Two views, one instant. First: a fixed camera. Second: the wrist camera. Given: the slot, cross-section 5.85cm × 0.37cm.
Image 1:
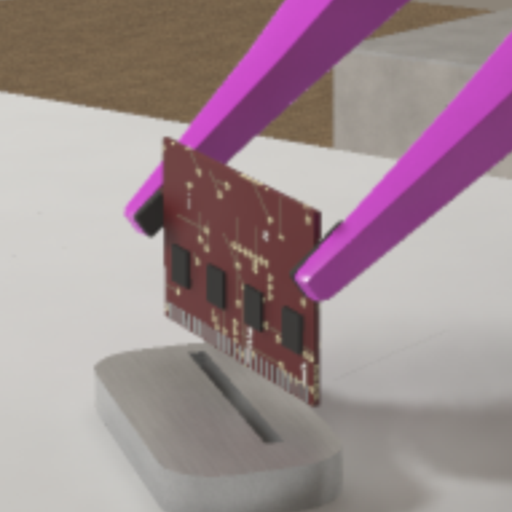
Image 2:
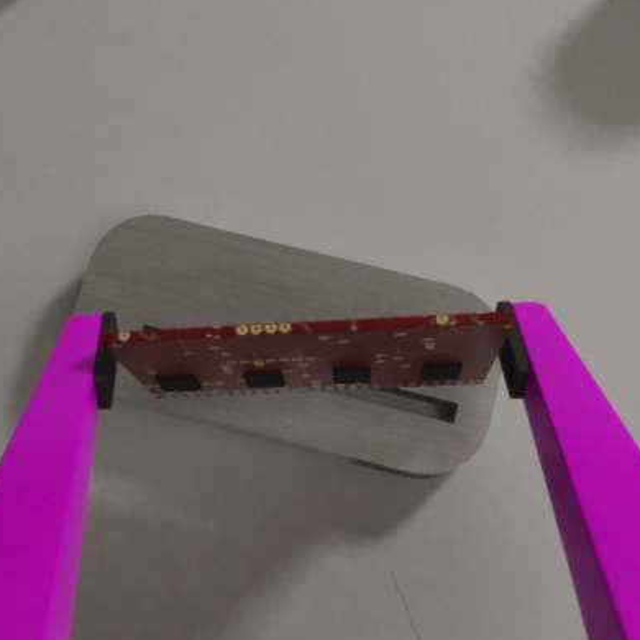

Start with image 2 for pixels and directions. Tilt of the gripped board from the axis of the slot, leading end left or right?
Right
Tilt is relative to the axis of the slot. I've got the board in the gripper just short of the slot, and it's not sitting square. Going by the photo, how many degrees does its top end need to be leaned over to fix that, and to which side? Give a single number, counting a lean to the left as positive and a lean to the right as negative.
-4.7°
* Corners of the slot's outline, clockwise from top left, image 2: (143, 324), (458, 403), (453, 423), (138, 343)
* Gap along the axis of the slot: 6 mm
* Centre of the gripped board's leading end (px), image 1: (238, 359)
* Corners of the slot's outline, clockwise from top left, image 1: (187, 353), (204, 351), (284, 441), (265, 444)
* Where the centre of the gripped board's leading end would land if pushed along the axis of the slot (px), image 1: (239, 386)
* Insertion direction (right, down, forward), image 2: [0.03, 0.21, 0.98]
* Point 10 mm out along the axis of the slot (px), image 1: (231, 347)
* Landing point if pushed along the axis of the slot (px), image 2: (316, 392)
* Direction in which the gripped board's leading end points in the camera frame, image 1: [-0.02, 0.95, 0.31]
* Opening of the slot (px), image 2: (296, 373)
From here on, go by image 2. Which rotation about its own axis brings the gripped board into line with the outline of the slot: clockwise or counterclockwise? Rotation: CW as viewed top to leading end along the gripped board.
Clockwise
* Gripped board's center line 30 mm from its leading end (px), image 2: (306, 345)
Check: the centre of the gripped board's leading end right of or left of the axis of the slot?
Right
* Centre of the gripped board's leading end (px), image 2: (317, 387)
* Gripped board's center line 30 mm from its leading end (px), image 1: (237, 219)
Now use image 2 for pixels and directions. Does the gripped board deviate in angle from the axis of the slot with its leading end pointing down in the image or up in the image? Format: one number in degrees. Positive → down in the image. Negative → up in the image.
+1.4
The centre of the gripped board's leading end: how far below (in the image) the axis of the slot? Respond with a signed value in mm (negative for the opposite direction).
+4
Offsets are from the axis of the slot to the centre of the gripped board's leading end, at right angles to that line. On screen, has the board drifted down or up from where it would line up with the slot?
Down
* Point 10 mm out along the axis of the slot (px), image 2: (297, 361)
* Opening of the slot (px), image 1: (232, 394)
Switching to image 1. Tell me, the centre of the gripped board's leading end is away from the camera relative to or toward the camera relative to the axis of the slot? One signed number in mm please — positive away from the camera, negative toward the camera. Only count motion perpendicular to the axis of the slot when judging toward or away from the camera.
+5
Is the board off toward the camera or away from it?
away
